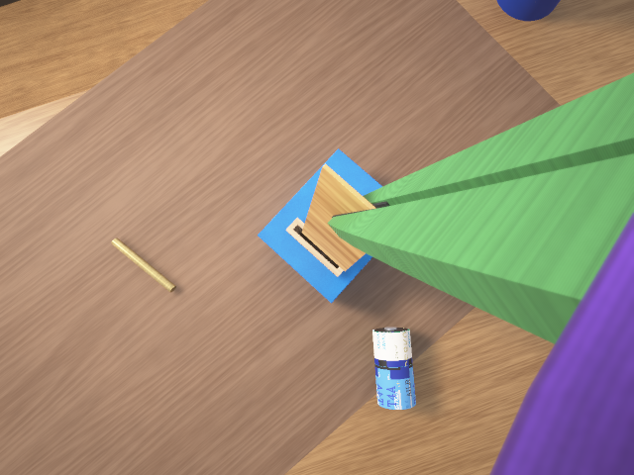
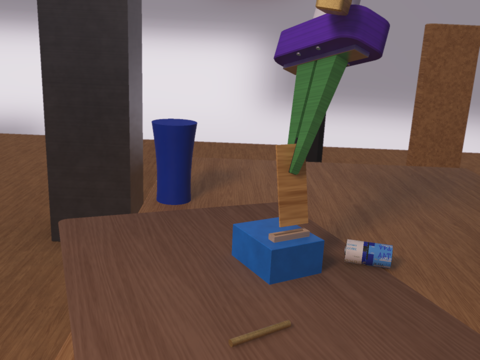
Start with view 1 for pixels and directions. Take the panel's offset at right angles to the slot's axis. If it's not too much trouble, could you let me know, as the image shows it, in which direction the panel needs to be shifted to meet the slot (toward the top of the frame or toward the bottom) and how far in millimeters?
Toward the top of the frame, 3 mm

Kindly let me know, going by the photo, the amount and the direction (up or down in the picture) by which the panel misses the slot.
Down, 3 mm

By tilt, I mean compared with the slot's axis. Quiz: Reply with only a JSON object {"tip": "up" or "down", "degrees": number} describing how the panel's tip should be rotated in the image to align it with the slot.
{"tip": "up", "degrees": 9}

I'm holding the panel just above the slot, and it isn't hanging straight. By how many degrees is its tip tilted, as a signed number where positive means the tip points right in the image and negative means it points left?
-9°

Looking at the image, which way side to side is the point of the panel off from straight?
Left

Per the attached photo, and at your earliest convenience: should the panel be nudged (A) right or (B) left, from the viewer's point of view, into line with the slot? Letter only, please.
B
